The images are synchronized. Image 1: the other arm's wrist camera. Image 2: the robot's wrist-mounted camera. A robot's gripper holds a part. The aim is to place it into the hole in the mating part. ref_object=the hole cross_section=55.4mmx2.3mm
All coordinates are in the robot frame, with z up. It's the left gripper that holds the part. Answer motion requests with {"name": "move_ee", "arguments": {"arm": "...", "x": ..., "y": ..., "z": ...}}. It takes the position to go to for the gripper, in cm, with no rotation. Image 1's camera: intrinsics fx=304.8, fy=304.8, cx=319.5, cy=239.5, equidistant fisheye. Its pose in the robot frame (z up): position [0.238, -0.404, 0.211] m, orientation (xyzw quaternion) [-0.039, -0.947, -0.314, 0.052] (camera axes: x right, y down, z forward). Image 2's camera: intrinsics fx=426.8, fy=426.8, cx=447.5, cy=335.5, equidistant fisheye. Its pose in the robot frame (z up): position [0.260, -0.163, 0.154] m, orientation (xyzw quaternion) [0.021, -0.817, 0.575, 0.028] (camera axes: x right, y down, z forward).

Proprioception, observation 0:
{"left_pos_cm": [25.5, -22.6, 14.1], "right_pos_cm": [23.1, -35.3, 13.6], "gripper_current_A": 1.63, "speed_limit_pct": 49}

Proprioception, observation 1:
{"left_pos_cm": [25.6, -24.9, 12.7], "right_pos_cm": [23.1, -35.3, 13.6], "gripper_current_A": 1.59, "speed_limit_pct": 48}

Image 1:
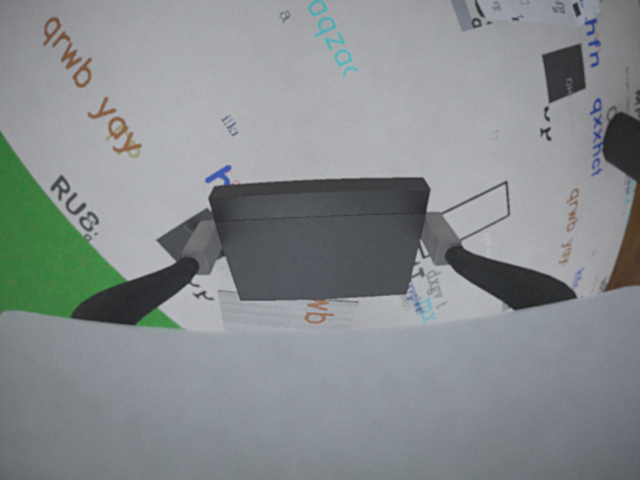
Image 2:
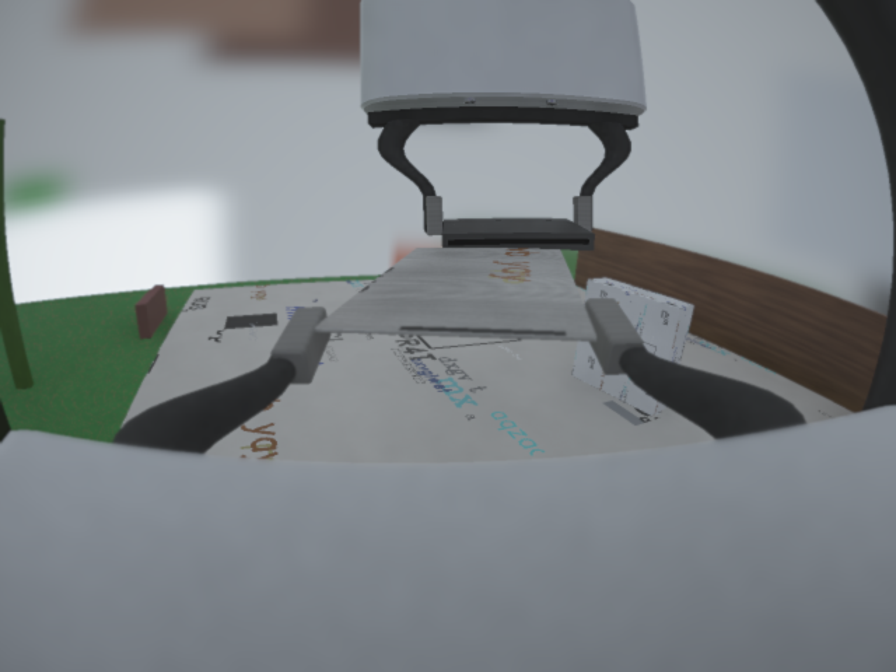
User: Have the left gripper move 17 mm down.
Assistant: {"name": "move_ee", "arguments": {"arm": "left", "x": 25.6, "y": -24.9, "z": 11.0}}
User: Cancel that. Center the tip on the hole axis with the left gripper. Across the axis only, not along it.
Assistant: {"name": "move_ee", "arguments": {"arm": "left", "x": 24.3, "y": -24.9, "z": 13.0}}
